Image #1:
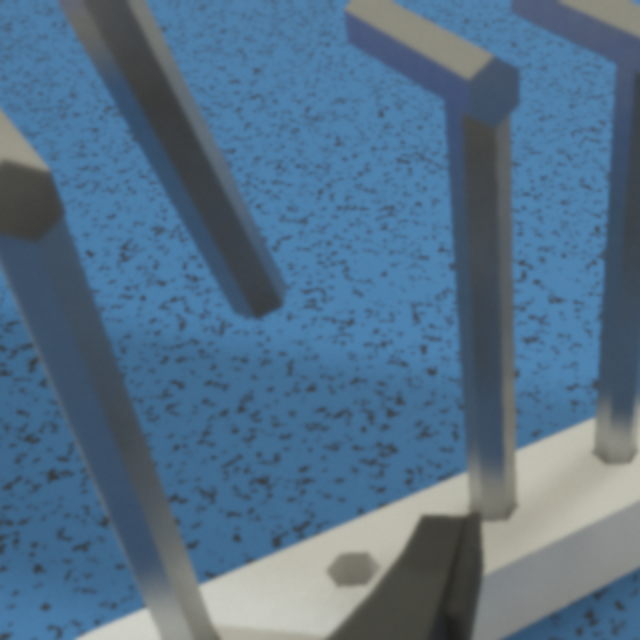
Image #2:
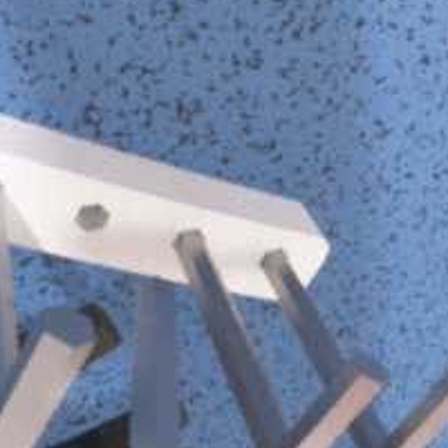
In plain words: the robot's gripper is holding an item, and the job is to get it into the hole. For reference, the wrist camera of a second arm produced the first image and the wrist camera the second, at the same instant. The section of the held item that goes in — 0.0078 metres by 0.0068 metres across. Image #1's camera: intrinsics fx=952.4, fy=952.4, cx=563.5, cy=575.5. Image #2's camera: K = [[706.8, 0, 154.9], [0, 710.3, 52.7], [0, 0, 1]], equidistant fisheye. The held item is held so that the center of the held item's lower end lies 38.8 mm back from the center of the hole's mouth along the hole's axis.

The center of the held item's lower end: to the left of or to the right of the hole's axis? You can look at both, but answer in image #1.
left
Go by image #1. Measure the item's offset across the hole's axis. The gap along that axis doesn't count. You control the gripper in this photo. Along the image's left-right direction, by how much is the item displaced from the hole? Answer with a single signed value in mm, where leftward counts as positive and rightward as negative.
+4.7 mm
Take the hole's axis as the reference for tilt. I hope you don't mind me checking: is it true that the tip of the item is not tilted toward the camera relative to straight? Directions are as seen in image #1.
Yes
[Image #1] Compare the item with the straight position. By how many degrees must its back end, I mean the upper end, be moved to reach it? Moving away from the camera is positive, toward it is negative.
+5.1°
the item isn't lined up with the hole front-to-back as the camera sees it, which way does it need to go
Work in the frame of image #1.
forward, toward the camera
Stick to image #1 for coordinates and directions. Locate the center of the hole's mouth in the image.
(353, 569)
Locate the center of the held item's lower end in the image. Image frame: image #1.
(262, 303)
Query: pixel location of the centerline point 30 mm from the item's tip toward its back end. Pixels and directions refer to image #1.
(142, 77)
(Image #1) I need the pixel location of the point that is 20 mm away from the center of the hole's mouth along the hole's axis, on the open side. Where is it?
(333, 467)
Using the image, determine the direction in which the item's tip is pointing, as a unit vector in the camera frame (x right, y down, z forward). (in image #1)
[0.17, 0.57, 0.80]
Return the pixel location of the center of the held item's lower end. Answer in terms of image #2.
(155, 291)
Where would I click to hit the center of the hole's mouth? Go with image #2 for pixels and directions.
(92, 218)
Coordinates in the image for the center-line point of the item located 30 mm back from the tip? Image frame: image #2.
(155, 418)
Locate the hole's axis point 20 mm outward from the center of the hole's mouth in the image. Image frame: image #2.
(107, 276)
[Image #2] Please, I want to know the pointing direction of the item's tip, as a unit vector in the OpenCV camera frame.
[0.00, -0.32, 0.95]
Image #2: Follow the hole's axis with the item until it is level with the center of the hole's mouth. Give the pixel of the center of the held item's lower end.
(115, 170)
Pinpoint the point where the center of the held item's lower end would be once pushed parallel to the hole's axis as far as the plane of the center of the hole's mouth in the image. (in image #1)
(311, 520)
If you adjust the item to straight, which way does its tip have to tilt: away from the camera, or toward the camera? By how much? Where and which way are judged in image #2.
Toward the camera, 8.3 degrees
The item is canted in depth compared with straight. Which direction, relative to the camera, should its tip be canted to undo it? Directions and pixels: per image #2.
Toward the camera
